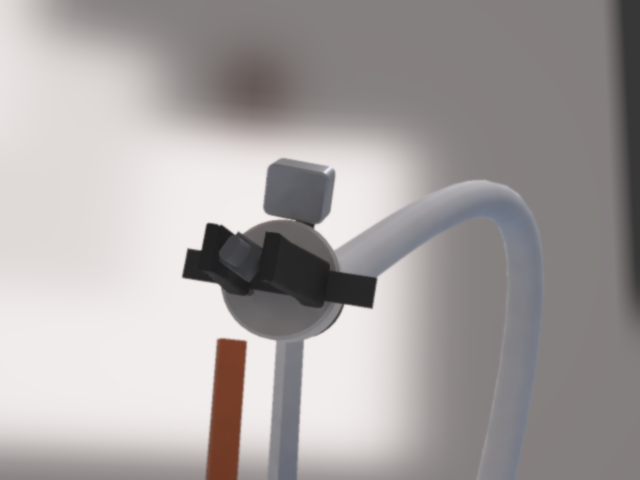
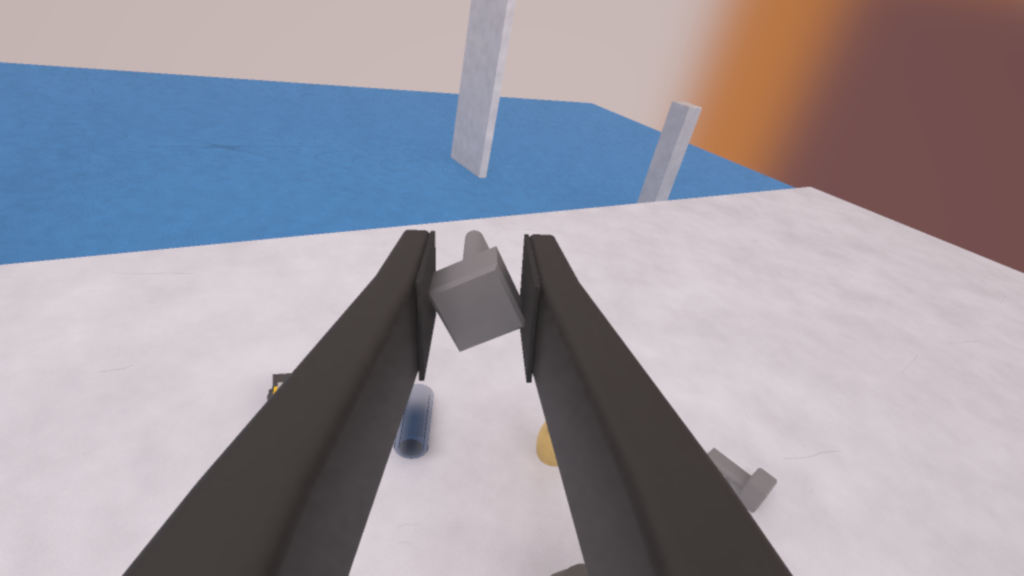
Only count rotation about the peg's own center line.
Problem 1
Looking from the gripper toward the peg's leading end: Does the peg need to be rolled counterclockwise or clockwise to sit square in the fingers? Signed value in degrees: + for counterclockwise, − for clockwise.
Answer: -26
